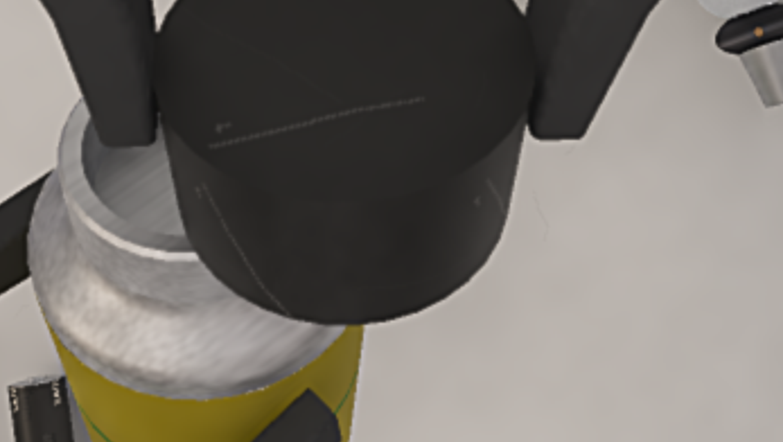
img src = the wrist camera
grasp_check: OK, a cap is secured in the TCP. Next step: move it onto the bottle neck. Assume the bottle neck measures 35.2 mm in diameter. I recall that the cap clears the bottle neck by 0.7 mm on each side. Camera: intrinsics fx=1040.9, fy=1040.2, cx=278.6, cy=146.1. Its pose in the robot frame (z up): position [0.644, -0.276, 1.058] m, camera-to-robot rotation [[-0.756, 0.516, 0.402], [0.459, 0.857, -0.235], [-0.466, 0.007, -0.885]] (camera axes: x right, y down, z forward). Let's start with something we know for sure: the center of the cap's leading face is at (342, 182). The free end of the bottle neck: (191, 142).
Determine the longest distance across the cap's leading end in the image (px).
331
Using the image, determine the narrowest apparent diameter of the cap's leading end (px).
260
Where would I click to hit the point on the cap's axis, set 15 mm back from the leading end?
(341, 100)
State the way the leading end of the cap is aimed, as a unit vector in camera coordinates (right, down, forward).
[0.05, 0.64, 0.77]
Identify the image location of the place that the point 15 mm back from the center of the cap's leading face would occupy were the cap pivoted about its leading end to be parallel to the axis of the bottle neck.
(348, 104)
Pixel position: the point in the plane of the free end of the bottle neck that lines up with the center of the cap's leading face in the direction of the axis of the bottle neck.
(341, 196)
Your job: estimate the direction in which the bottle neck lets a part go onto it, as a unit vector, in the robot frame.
[0.63, 0.33, -0.70]
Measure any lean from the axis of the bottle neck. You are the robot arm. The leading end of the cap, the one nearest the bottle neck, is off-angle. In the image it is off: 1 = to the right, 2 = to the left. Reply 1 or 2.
1
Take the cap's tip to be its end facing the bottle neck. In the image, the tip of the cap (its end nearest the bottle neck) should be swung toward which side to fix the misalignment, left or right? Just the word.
left
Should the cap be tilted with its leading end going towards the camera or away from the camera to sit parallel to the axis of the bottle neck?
away
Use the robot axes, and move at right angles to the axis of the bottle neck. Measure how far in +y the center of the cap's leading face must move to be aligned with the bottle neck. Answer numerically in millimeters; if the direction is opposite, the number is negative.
-15.9
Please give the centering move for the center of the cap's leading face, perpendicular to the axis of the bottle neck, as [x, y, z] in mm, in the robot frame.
[13.1, -15.9, 4.2]
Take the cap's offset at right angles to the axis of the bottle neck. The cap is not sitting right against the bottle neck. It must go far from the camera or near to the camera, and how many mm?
Far from the camera, by 9.2 mm.
